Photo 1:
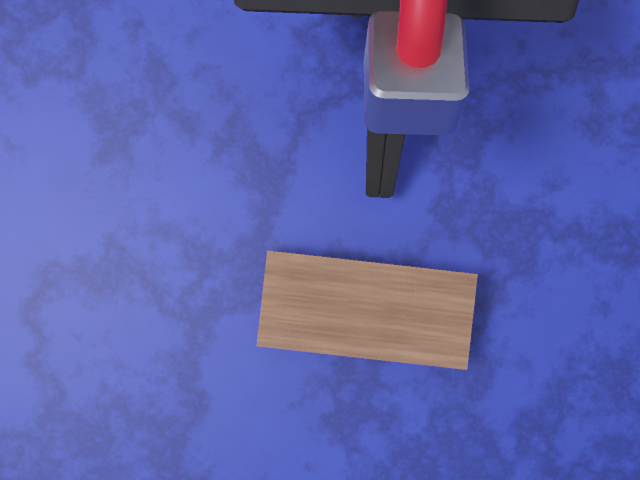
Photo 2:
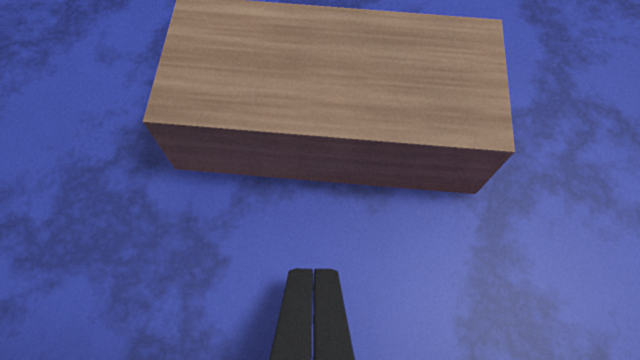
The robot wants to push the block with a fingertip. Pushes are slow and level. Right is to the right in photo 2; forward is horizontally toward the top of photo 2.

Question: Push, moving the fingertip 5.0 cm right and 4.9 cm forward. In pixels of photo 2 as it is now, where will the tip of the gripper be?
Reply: [473, 117]

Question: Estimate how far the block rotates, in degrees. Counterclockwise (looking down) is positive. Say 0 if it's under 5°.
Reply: 20

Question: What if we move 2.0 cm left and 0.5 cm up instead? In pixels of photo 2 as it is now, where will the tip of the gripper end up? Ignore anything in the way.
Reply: [234, 269]
